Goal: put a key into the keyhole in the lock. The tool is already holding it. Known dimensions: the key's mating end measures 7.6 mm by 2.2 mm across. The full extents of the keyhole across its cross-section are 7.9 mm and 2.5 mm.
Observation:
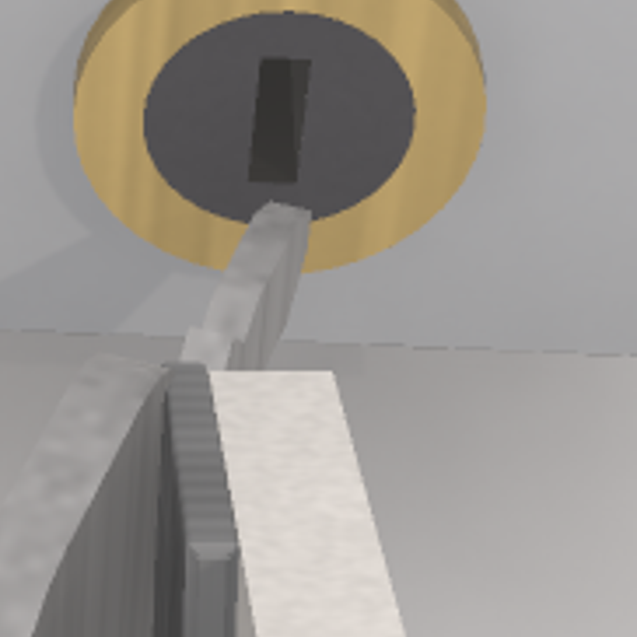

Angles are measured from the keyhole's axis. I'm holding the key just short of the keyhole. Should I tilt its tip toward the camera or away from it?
Toward the camera.
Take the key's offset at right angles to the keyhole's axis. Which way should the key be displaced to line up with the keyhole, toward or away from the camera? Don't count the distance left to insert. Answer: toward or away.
toward
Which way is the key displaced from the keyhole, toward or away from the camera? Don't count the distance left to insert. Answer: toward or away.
away
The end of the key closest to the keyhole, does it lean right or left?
It leans right.
